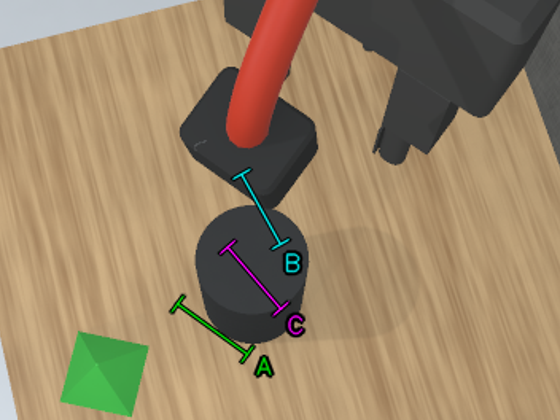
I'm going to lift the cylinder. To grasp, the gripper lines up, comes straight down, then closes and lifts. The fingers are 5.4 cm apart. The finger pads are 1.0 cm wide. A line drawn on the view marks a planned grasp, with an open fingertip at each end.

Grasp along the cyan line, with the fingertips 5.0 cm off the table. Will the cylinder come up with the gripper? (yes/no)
no
